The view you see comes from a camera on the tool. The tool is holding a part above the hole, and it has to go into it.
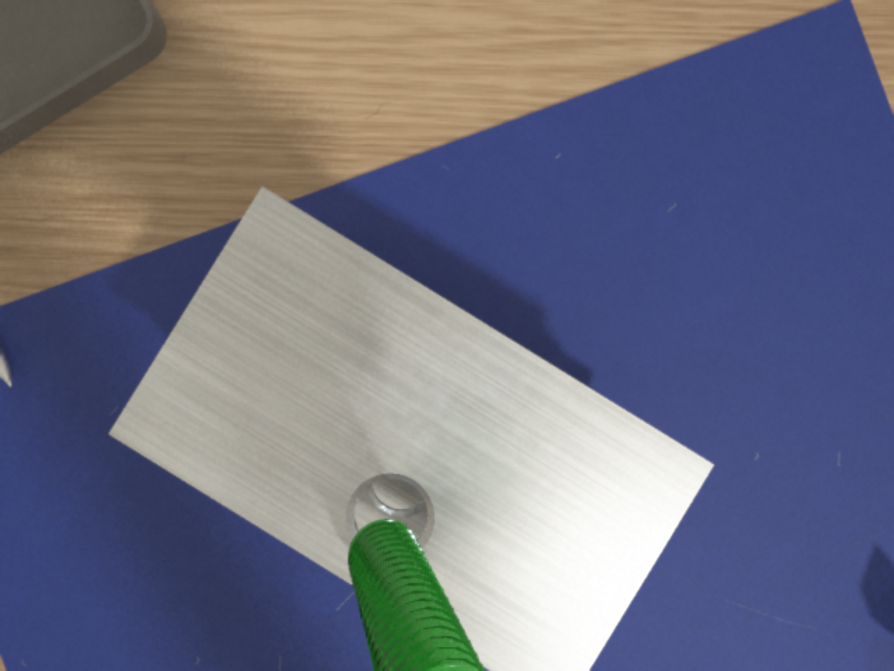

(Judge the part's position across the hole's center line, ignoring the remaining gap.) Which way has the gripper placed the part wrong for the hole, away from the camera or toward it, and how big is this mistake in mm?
Away from the camera, 6.8 mm.
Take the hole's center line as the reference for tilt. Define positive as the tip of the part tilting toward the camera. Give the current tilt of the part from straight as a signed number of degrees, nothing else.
2
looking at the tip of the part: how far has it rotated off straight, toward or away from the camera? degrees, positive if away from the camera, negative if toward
-2°
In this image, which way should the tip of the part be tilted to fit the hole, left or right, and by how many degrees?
Right, 17 degrees
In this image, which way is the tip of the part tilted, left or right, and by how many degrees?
Left, 17 degrees
